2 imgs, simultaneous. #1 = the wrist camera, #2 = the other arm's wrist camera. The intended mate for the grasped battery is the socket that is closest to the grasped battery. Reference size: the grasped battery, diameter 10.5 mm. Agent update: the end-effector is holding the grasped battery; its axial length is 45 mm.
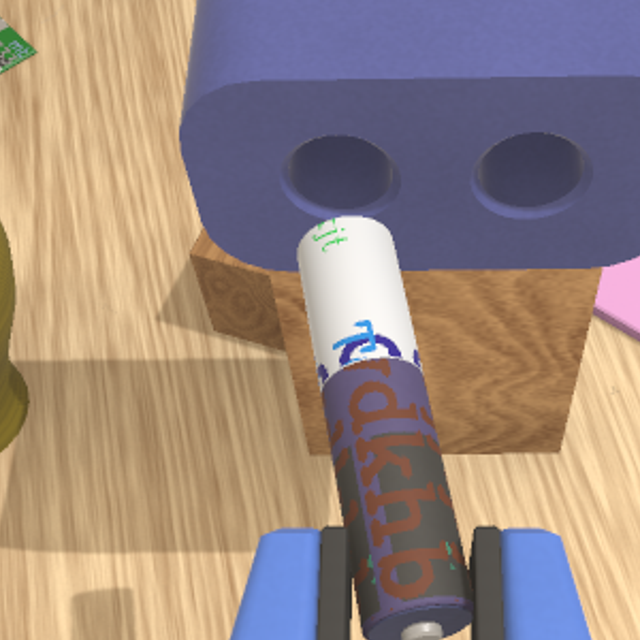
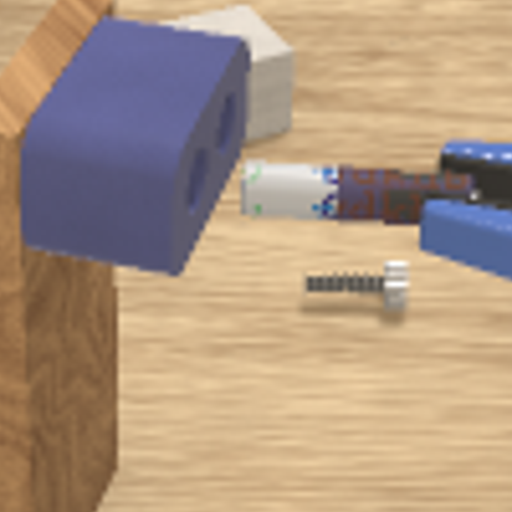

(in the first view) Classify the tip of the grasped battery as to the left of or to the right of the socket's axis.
Right

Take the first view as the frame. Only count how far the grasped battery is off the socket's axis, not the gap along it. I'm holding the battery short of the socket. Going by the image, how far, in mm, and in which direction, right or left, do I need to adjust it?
0.8 mm, left

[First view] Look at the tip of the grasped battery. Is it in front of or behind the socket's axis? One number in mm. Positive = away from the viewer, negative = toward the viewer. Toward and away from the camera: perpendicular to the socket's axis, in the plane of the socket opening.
0.7

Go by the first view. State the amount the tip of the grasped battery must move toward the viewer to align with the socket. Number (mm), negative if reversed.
0.7

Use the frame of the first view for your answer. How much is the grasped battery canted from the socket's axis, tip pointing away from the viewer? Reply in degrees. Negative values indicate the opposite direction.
1
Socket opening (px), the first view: (340, 180)
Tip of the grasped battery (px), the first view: (344, 247)
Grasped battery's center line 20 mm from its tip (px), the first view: (375, 402)
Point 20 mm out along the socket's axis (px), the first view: (334, 328)
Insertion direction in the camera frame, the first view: [0.00, -0.89, 0.45]
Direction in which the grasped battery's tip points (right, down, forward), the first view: [-0.18, -0.88, 0.45]
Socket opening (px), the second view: (197, 179)
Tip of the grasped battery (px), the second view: (242, 188)
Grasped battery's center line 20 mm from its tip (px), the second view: (346, 194)
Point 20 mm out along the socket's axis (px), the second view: (298, 196)
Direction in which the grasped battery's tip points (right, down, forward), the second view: [-0.99, -0.05, 0.14]
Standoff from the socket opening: 8.8 mm
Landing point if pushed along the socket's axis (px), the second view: (198, 180)
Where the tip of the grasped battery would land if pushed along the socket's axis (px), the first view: (347, 184)
